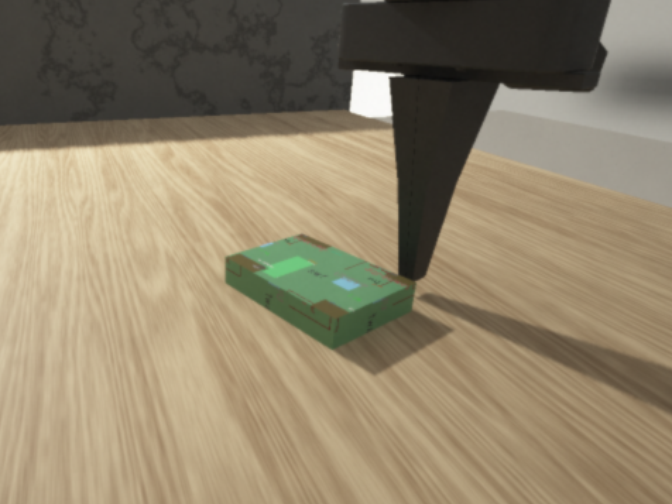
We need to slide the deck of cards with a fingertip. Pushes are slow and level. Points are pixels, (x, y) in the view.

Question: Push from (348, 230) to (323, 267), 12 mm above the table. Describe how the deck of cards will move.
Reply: It slides along with almost no turn.
